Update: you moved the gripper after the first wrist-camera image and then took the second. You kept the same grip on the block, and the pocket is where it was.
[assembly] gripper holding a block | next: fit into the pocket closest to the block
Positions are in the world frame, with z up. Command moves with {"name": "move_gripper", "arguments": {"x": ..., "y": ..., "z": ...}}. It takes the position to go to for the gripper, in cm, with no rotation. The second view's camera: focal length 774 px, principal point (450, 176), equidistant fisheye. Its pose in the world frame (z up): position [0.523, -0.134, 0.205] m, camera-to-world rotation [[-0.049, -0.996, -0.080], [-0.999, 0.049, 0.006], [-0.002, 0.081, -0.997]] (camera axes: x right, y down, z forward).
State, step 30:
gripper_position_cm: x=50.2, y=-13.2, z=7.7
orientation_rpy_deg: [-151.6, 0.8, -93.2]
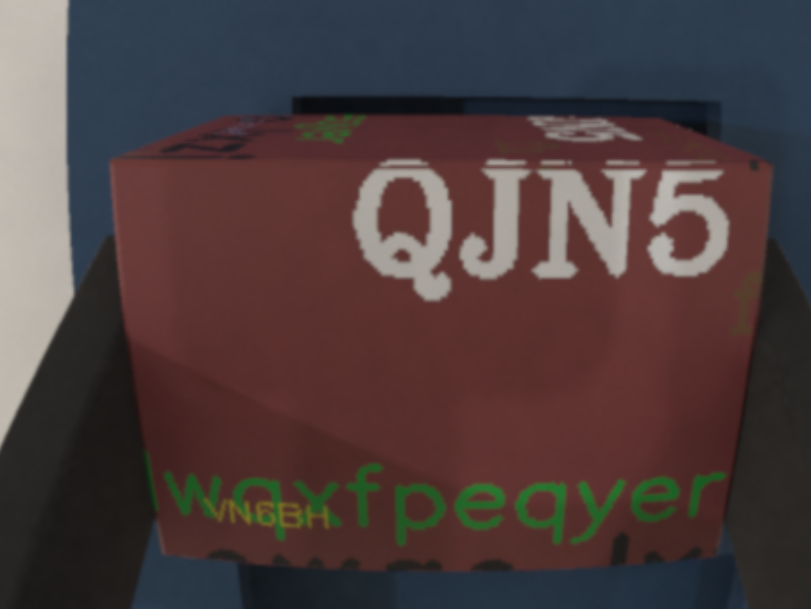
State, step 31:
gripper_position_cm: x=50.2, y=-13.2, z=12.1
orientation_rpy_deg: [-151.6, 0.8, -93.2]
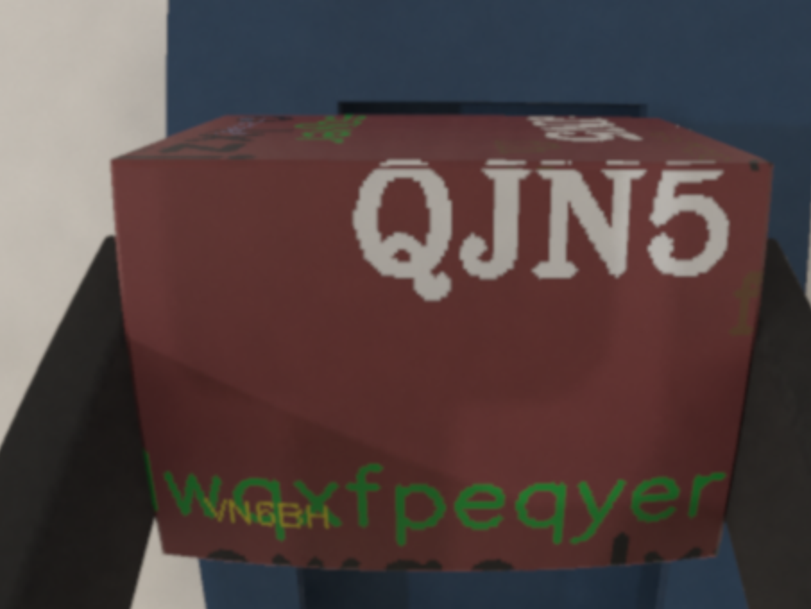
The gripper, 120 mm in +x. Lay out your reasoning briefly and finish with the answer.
Now at x=50.2, y=-13.2, z=12.1
Move by x=12.0, y=0.0, z=0.0
x: 50.2 + 12.0 = 62.2
y: -13.2 + 0.0 = -13.2
z: 12.1 + 0.0 = 12.1
Final answer: {"name": "move_gripper", "arguments": {"x": 62.2, "y": -13.2, "z": 12.1}}

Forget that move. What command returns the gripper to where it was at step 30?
{"name": "move_gripper", "arguments": {"x": 50.2, "y": -13.2, "z": 7.7}}
